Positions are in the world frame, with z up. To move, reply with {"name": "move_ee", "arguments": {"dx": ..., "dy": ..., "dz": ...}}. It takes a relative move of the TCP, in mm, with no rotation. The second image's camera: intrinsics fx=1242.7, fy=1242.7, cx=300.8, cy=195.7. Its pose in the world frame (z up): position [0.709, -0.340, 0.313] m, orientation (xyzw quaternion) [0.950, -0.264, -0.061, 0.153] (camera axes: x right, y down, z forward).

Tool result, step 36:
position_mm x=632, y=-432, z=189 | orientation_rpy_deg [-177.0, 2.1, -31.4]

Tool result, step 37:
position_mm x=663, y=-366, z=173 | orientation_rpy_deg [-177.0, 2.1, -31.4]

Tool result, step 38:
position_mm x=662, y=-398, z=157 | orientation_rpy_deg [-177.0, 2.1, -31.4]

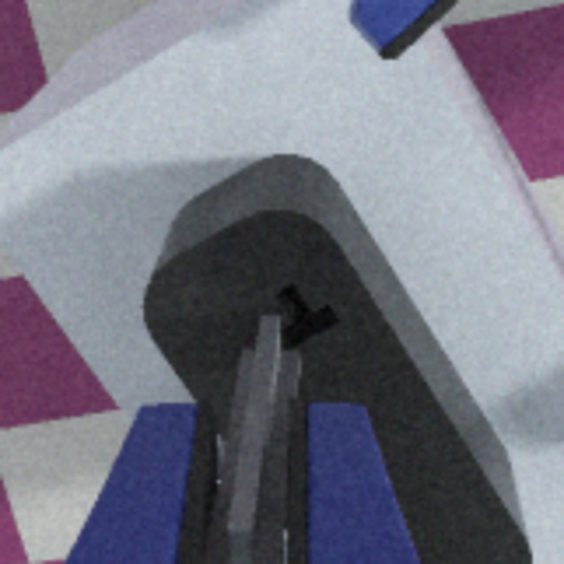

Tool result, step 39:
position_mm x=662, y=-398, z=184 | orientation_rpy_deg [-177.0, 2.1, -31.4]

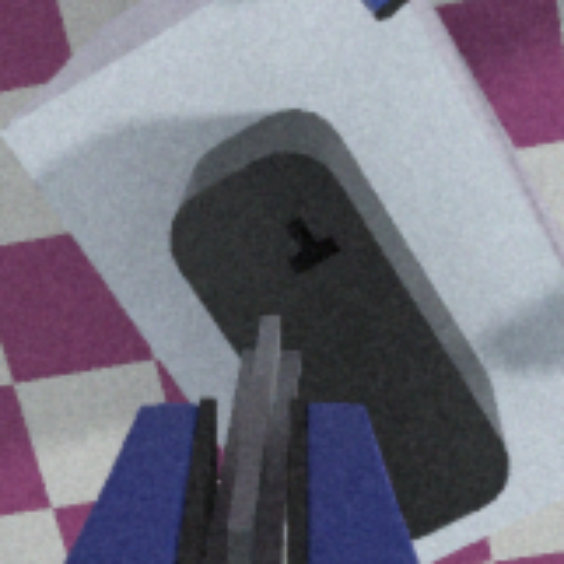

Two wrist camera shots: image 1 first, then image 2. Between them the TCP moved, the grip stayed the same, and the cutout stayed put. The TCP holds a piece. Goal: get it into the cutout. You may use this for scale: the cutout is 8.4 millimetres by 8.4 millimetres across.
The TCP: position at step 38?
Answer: x=662, y=-398, z=157
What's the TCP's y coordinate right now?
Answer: -398
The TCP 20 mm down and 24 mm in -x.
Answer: {"name": "move_ee", "arguments": {"dx": -24, "dy": 0, "dz": -20}}
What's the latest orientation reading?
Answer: [-177.0, 2.1, -31.4]
